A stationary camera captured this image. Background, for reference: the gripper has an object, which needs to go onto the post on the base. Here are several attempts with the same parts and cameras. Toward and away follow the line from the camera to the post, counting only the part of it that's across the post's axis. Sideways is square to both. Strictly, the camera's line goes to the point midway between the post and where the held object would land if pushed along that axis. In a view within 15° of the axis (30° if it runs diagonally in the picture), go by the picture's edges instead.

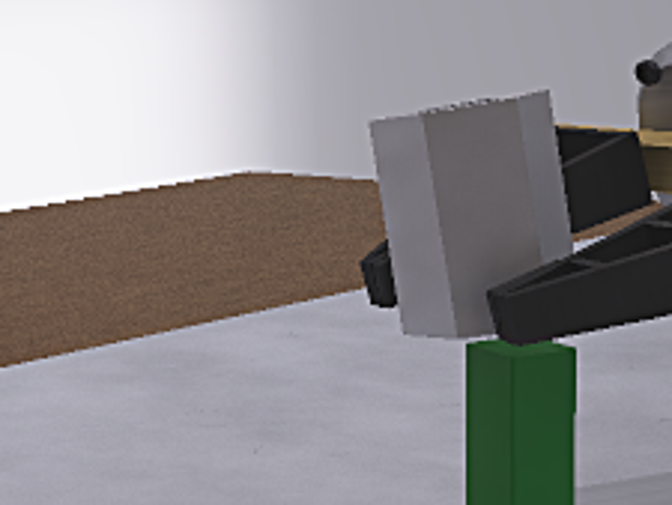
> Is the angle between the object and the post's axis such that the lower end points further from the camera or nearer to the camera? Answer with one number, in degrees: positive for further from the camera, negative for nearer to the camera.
-3
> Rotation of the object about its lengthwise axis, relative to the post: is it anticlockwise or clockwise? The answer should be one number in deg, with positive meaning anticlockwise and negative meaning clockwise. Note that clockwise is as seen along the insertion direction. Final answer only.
-29
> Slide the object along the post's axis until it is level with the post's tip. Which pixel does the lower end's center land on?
(491, 346)

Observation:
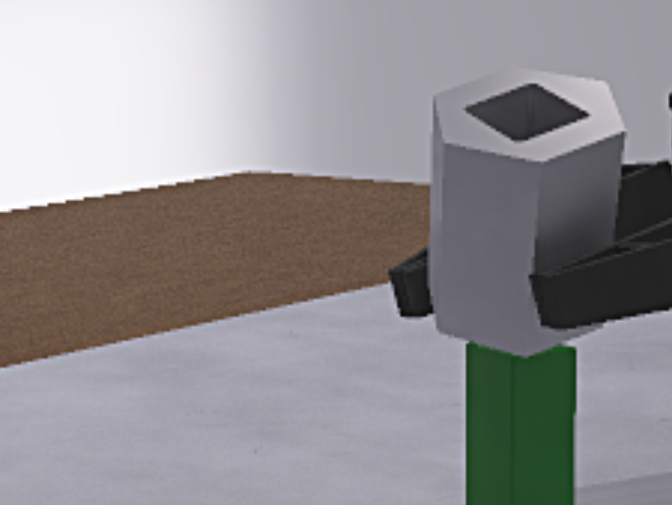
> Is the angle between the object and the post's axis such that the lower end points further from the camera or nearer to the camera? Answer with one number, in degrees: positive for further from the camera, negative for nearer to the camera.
+26
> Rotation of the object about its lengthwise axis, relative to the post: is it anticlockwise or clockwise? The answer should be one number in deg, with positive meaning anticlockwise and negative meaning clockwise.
0
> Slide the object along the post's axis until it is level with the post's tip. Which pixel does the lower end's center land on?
(511, 351)
